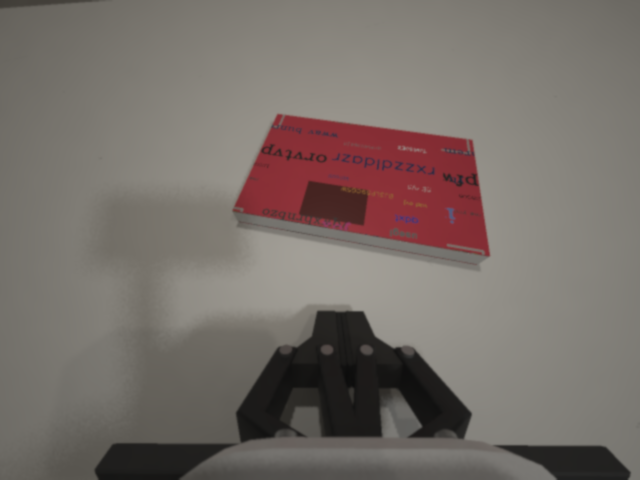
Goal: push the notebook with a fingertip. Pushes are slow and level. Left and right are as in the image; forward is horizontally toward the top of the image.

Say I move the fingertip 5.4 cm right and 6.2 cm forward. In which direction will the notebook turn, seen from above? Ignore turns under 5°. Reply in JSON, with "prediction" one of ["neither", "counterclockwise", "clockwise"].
{"prediction": "counterclockwise"}
